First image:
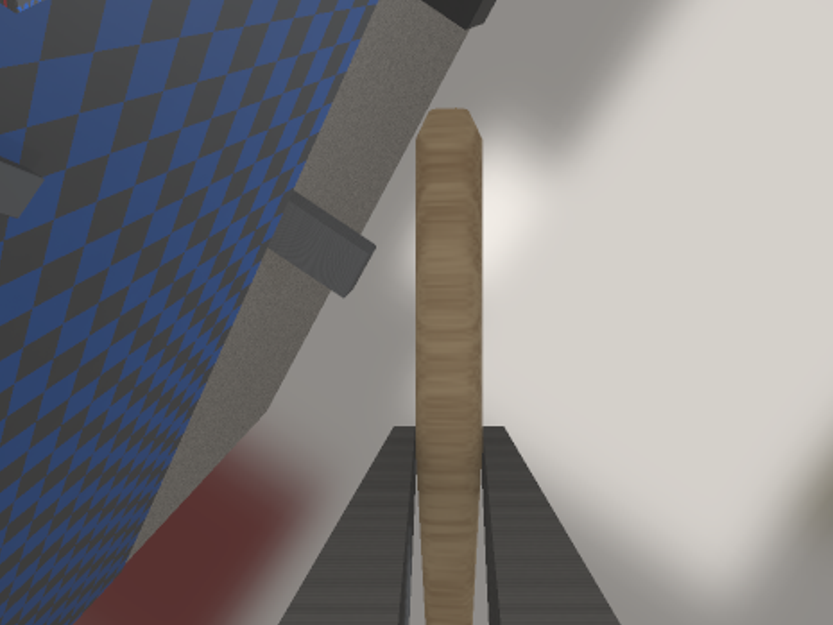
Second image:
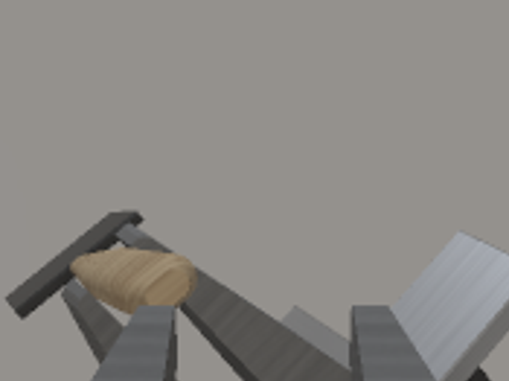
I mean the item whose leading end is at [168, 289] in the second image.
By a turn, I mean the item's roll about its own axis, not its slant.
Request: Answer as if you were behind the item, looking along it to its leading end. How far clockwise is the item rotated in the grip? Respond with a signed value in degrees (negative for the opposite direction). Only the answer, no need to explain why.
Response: -7
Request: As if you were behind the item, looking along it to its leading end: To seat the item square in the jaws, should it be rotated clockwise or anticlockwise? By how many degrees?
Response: clockwise, 7 degrees
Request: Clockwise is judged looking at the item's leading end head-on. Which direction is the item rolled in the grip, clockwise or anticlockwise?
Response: clockwise
